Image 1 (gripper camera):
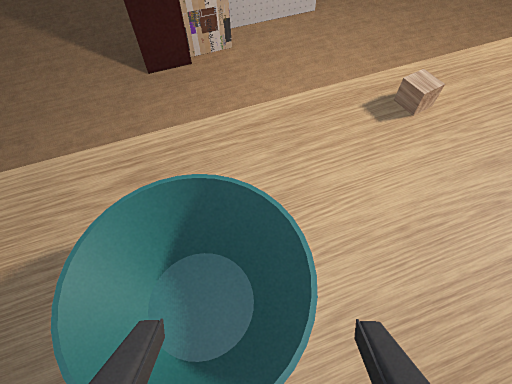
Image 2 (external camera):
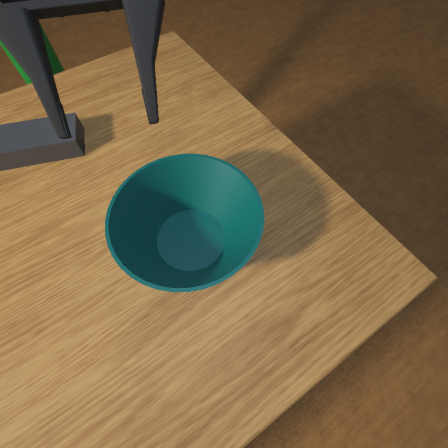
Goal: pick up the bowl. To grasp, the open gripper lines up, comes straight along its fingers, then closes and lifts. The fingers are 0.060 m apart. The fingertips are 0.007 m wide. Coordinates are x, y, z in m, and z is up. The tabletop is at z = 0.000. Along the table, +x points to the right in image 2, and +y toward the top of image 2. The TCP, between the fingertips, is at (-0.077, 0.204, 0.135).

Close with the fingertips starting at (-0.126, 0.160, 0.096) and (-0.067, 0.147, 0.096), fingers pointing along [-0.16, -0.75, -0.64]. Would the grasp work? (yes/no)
no
